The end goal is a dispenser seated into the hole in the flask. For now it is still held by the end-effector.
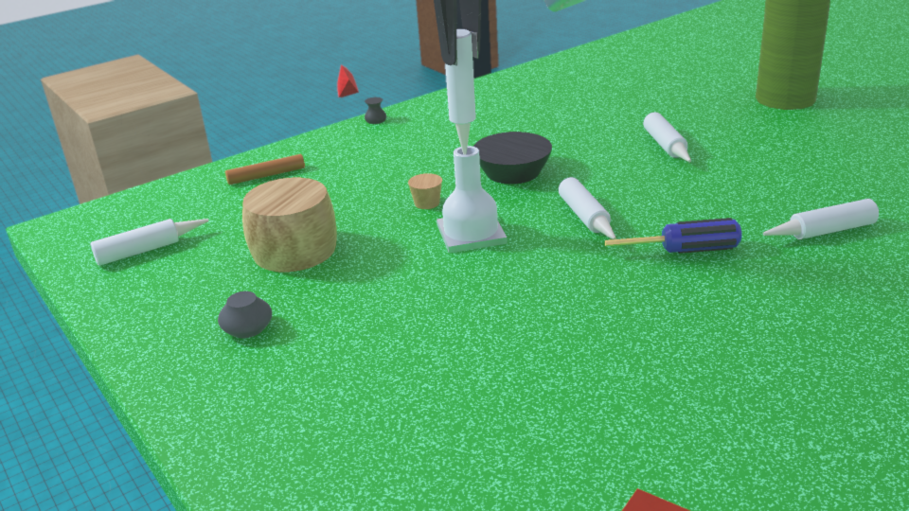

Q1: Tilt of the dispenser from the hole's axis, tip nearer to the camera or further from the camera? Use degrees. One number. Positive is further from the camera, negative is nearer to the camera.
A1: 0

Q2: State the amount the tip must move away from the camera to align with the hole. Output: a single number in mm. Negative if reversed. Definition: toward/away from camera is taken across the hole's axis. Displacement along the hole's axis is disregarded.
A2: +5.6

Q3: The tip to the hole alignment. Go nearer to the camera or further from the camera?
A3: further
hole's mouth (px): [466, 151]
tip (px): [464, 153]
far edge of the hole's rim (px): [466, 147]
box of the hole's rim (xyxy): [457, 147, 475, 154]
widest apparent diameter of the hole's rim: 18 px
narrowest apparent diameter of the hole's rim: 7 px
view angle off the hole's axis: 66°
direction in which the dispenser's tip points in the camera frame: [0.06, 0.86, 0.51]
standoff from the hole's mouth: 0.4 mm
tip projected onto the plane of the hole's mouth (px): [464, 154]
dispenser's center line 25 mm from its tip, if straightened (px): [462, 121]
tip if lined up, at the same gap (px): [466, 150]
